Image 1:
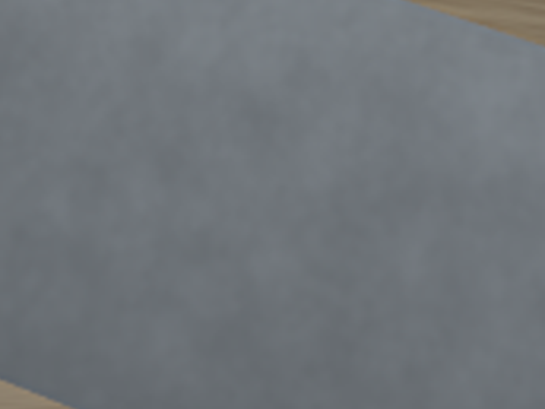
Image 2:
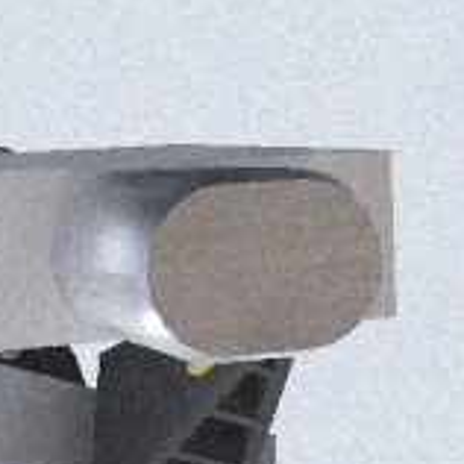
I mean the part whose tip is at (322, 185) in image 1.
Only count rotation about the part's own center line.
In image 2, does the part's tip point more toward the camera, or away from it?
toward

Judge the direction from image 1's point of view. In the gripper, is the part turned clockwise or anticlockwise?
clockwise

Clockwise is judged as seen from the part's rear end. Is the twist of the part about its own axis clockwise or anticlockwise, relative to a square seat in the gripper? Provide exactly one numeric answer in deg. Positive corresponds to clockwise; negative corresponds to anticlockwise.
+19
